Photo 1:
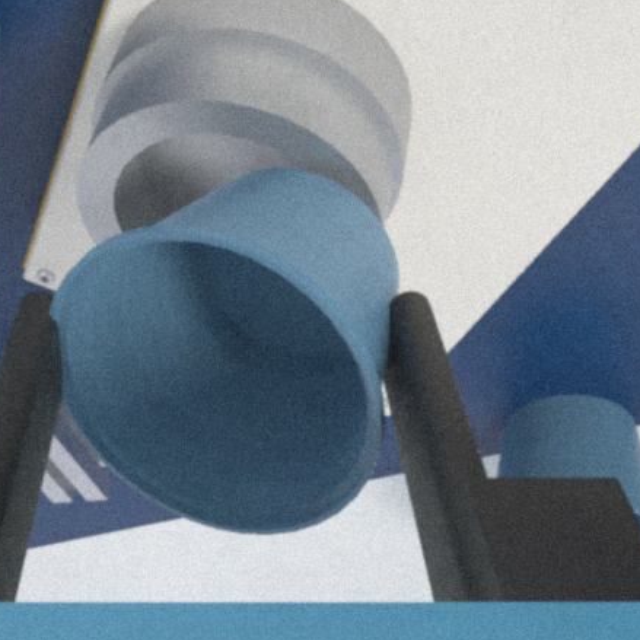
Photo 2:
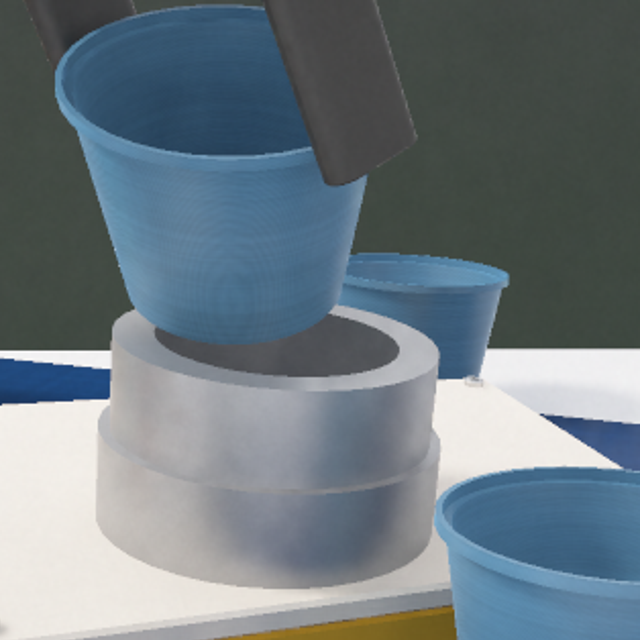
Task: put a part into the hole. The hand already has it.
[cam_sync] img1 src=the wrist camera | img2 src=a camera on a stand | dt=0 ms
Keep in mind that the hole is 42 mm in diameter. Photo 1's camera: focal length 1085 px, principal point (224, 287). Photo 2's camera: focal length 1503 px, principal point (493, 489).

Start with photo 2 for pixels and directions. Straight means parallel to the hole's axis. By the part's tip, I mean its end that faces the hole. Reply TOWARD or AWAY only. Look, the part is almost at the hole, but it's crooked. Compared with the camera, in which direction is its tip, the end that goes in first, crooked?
AWAY
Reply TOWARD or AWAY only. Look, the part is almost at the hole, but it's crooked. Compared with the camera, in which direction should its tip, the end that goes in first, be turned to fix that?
TOWARD
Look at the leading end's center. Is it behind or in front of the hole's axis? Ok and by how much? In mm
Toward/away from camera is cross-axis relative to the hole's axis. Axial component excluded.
11.0 mm behind
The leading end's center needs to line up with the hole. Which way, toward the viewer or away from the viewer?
toward
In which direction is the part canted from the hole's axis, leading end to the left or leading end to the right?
right
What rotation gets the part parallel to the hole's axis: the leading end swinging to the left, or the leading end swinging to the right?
left
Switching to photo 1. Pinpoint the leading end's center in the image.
(294, 266)
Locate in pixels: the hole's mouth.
(226, 223)
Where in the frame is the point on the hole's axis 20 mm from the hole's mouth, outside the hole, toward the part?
(202, 307)
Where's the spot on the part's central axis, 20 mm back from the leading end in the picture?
(252, 325)
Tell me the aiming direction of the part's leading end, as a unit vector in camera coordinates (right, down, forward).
[0.39, -0.49, 0.78]
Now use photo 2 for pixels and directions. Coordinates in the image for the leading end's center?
(235, 282)
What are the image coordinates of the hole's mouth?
(278, 338)
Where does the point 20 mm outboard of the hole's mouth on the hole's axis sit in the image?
(286, 224)
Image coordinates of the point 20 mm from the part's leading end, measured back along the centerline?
(231, 182)
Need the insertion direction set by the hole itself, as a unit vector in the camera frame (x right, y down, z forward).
[-0.12, 0.92, 0.36]
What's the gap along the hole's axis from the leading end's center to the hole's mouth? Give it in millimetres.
6.6 mm
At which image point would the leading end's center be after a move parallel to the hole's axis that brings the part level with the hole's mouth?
(233, 317)
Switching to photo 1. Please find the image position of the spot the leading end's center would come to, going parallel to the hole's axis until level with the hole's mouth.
(300, 239)
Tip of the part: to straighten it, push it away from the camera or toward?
Toward
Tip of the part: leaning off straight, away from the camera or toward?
Away
